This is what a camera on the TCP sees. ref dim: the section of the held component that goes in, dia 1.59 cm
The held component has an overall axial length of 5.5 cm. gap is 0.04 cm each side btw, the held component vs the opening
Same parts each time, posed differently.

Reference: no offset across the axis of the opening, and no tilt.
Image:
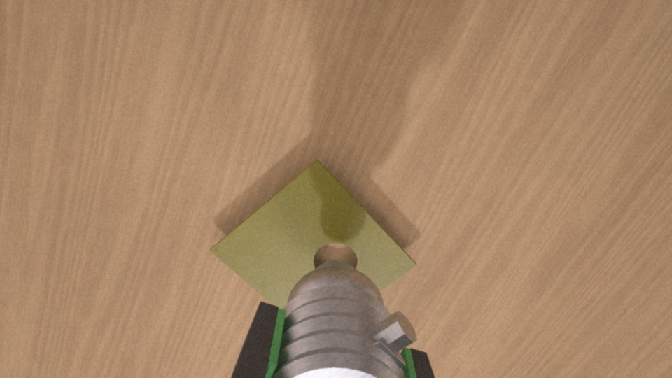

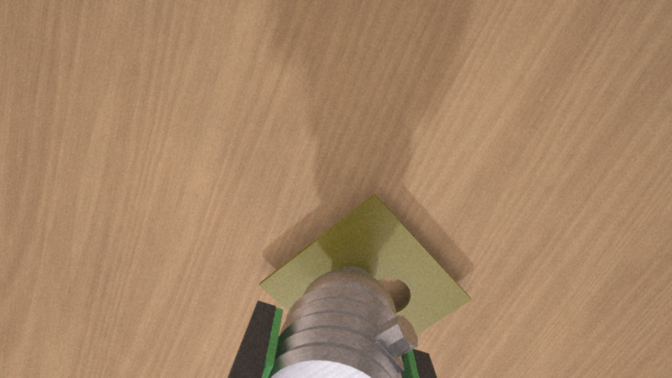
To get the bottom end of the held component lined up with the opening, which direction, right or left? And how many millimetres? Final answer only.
Right, 12.0 mm
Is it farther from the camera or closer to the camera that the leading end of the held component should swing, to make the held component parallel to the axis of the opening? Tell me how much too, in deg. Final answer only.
Closer, 5°
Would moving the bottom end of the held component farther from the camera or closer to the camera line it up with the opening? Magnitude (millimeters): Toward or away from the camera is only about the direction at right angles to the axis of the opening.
Farther, 8.0 mm
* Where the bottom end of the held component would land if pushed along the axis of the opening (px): [352, 282]
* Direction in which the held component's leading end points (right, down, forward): [0.14, -0.34, 0.93]

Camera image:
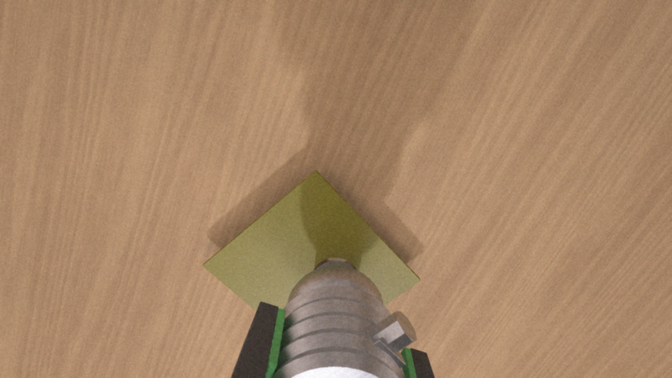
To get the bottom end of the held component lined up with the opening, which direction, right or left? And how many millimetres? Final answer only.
Left, 0.1 mm
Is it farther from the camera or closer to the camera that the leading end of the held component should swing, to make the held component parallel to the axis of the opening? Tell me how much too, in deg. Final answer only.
0°
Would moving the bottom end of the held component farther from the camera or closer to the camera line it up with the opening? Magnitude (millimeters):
Farther, 0.3 mm
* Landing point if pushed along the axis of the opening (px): [335, 276]
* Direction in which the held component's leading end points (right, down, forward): [0.00, -0.40, 0.92]

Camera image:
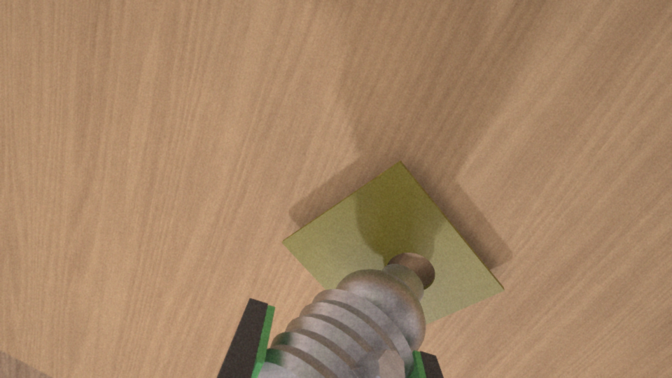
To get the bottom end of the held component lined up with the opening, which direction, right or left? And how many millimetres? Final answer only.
Right, 1.9 mm
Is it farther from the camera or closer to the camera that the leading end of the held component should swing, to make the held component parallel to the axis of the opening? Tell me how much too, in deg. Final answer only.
Farther, 6°
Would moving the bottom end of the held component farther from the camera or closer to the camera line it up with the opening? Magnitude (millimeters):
Closer, 1.6 mm
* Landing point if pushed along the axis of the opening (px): [404, 275]
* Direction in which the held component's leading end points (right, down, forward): [0.57, -0.44, 0.69]

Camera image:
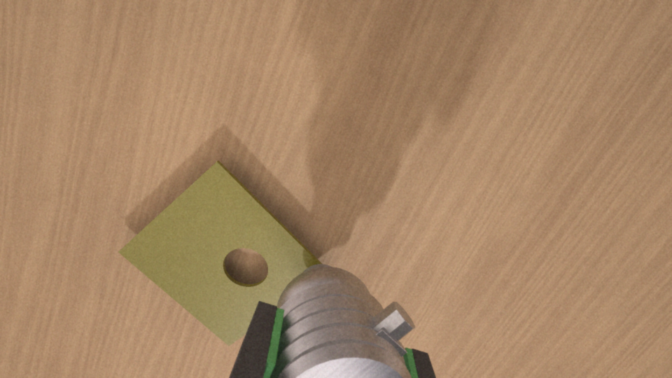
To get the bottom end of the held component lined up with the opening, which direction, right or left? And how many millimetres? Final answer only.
Left, 26.9 mm
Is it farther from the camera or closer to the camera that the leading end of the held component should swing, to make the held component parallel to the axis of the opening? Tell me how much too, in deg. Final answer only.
Closer, 6°
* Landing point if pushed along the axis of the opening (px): [320, 277]
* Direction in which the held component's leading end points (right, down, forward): [-0.14, -0.34, 0.93]

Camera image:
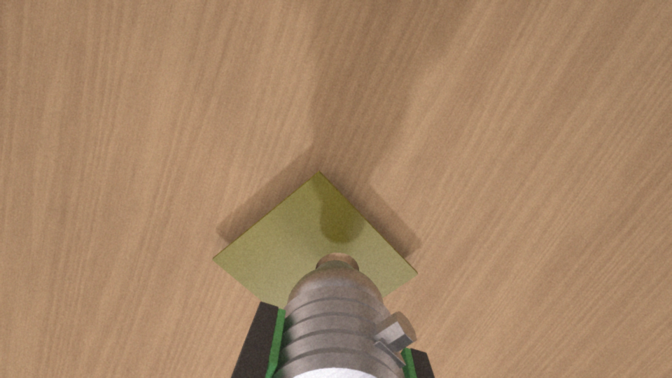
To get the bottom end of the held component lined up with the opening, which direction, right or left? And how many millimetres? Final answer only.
Right, 0.7 mm
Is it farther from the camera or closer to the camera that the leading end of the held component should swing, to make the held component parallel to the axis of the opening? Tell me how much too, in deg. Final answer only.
Closer, 2°
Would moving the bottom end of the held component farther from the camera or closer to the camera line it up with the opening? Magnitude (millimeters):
Farther, 3.9 mm
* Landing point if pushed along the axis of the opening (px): [335, 262]
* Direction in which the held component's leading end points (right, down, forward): [0.00, -0.40, 0.92]

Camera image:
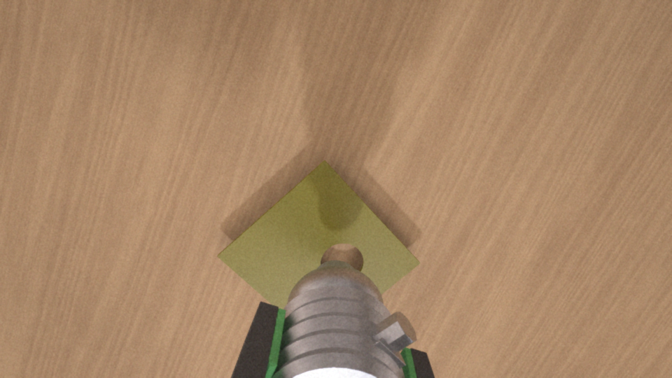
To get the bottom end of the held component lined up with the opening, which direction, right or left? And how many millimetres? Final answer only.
Right, 3.4 mm
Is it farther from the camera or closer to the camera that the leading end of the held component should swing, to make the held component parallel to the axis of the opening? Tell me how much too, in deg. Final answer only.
Farther, 5°
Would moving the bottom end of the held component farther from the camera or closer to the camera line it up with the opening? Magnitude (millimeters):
Farther, 1.6 mm
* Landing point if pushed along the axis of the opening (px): [332, 261]
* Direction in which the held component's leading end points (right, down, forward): [0.00, -0.40, 0.92]

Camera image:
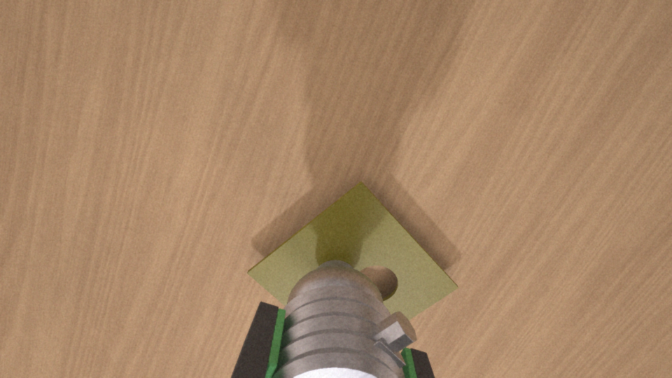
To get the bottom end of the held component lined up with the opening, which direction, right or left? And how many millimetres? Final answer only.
Right, 14.4 mm
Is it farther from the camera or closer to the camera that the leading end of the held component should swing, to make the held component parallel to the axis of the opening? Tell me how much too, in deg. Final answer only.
0°
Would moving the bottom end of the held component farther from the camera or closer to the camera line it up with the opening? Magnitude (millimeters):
Farther, 6.7 mm
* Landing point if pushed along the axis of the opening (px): [335, 271]
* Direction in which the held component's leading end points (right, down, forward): [0.00, -0.40, 0.92]
